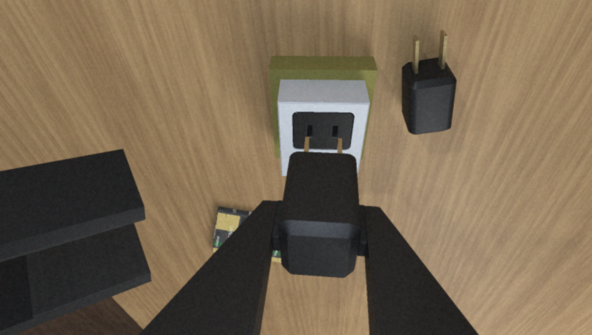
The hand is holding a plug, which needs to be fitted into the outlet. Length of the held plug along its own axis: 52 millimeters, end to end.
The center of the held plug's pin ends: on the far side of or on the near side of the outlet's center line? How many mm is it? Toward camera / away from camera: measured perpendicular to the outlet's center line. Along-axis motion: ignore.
19 mm to the near side
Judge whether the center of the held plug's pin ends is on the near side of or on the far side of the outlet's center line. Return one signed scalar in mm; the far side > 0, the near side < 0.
-19
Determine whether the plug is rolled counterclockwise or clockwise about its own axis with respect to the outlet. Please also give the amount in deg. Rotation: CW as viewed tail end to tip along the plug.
1° counterclockwise
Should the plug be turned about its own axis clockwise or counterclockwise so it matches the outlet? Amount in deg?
1° clockwise
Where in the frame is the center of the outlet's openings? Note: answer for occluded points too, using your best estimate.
[322, 131]
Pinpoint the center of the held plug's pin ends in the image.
[323, 143]
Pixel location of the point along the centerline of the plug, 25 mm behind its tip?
[321, 188]
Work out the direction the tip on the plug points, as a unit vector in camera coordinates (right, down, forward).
[0.09, -0.66, 0.75]
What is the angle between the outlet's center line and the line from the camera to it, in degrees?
39
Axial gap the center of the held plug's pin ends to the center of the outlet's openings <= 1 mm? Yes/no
No
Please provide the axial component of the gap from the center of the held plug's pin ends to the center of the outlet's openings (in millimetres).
31
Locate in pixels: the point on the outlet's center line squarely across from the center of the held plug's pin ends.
[323, 176]
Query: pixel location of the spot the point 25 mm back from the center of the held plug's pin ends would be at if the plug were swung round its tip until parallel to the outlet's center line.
[325, 190]
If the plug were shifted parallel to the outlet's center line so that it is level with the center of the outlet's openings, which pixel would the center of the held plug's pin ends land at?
[321, 99]
